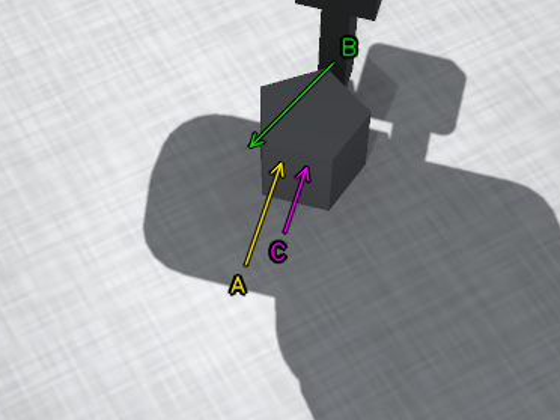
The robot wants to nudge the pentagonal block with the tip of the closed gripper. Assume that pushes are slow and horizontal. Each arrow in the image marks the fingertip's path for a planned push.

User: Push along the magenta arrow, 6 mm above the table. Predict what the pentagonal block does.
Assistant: It slides along with almost no turn.
